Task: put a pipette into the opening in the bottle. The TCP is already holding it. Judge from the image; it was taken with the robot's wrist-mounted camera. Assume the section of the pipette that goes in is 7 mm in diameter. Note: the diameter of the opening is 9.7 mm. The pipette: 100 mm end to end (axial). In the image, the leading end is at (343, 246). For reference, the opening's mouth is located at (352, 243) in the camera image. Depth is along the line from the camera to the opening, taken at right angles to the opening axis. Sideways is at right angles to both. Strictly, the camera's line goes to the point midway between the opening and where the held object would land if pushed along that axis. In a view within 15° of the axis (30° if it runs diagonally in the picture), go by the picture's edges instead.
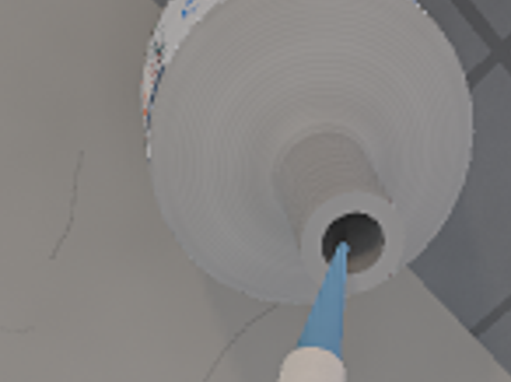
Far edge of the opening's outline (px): (364, 270)
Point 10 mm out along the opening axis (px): (364, 269)
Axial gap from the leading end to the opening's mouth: 2.1 mm
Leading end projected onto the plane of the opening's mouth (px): (340, 240)
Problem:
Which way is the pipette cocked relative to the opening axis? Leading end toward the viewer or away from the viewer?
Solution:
Toward
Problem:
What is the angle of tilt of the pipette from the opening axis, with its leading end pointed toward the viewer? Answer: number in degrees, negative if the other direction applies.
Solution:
5
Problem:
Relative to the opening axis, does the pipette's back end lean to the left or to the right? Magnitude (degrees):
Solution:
Left, 20 degrees
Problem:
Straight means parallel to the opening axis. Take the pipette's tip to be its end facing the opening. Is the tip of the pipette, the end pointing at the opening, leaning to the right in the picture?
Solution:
Yes
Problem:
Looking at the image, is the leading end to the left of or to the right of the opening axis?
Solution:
Left
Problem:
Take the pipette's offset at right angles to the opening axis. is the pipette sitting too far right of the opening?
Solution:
no
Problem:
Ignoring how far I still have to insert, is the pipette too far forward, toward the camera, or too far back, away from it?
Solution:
It's too far forward.
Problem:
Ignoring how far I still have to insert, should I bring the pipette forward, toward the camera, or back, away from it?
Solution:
I should bring it back.
